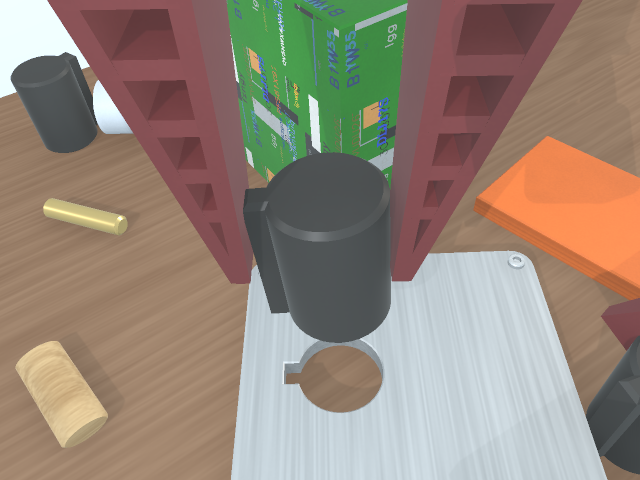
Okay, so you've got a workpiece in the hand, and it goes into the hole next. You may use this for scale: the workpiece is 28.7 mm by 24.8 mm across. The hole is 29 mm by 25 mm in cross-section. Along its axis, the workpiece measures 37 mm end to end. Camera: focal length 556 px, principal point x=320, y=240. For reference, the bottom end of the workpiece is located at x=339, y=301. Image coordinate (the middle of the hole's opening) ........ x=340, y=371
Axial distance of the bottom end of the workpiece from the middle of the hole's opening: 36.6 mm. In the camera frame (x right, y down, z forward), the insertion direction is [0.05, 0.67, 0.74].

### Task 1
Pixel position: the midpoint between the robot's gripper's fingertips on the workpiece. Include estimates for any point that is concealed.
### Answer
x=320, y=258

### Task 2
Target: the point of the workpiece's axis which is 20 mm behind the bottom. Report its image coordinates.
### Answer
x=332, y=246

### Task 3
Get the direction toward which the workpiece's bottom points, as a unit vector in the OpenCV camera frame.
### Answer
[0.10, 0.66, 0.74]

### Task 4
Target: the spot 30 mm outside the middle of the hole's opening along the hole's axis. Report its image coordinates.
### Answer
x=337, y=312

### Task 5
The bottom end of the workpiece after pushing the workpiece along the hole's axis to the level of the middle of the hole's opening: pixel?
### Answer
x=342, y=374

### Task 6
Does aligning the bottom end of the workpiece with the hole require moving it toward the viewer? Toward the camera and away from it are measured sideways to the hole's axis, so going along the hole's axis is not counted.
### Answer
no

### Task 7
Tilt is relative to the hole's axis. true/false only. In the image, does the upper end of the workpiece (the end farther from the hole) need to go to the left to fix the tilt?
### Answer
false

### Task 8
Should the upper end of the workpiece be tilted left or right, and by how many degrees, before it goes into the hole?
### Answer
Right, 3 degrees
